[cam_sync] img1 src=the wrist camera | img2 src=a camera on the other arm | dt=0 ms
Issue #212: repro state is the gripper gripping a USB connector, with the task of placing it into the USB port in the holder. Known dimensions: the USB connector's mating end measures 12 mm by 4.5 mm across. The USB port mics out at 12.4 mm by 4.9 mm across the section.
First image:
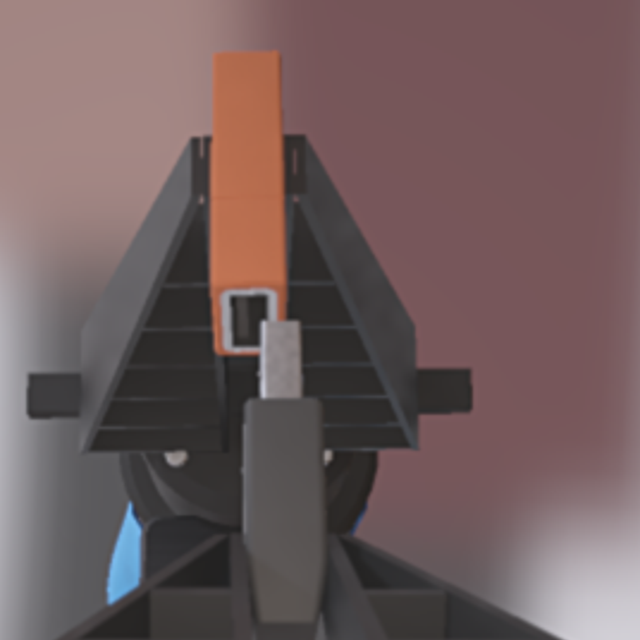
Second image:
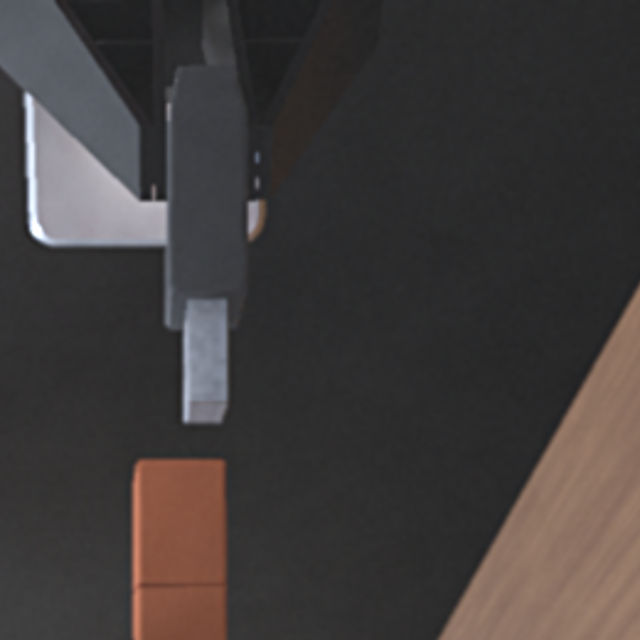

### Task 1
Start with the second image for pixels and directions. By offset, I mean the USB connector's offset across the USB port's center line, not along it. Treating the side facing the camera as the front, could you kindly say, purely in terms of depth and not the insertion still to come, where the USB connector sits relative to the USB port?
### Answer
Behind it
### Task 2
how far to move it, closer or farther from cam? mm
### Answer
closer, 6 mm
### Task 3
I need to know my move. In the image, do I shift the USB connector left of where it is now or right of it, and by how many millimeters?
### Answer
Left of it, 3 mm
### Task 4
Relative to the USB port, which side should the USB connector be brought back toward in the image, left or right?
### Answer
Left
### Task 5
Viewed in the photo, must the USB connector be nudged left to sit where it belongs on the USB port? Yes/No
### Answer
Yes
